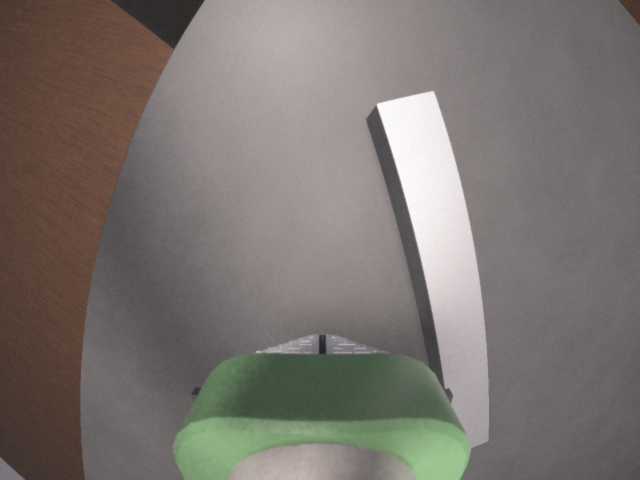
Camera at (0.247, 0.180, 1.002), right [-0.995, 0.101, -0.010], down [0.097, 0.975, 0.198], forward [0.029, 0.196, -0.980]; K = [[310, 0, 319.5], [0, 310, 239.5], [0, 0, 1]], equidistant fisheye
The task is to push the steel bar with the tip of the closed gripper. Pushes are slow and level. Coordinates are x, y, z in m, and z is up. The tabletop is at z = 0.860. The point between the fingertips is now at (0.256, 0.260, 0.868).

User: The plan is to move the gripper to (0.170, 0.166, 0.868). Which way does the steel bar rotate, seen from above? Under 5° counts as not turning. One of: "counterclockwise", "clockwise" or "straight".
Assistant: clockwise
